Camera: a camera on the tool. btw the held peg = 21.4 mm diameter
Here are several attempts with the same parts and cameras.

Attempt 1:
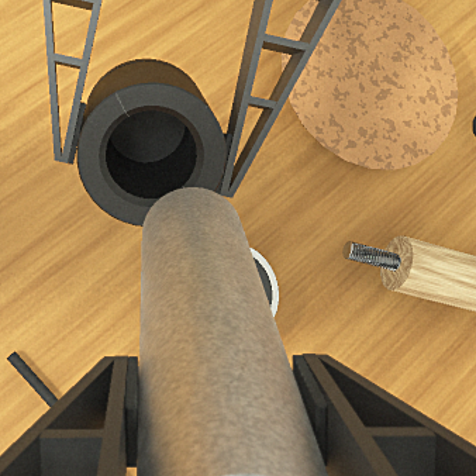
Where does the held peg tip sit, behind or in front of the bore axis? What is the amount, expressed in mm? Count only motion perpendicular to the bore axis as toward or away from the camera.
11.9 mm behind
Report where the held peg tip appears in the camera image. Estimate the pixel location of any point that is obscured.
(192, 235)
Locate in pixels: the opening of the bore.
(151, 157)

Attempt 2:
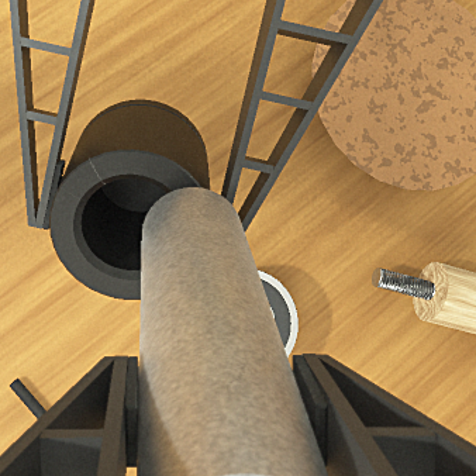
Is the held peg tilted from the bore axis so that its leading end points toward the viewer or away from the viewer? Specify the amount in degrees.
4 degrees away
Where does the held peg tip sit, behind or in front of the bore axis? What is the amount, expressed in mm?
1.1 mm in front
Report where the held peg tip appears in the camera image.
(192, 235)
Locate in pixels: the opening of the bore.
(130, 228)

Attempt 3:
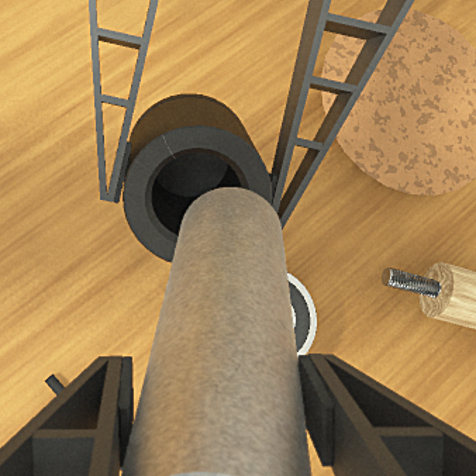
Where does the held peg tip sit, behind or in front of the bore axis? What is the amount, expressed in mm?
1.7 mm behind
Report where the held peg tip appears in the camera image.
(230, 235)
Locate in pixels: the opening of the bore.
(197, 198)

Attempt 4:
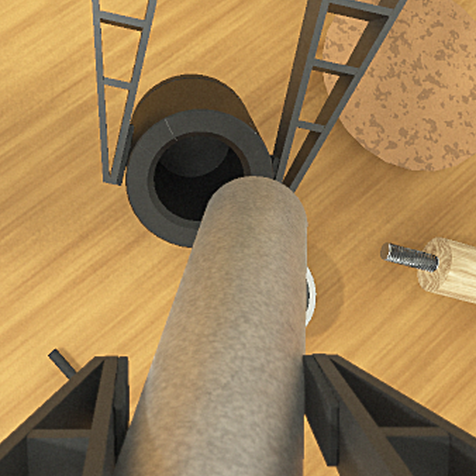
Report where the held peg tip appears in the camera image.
(254, 224)
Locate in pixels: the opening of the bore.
(199, 181)
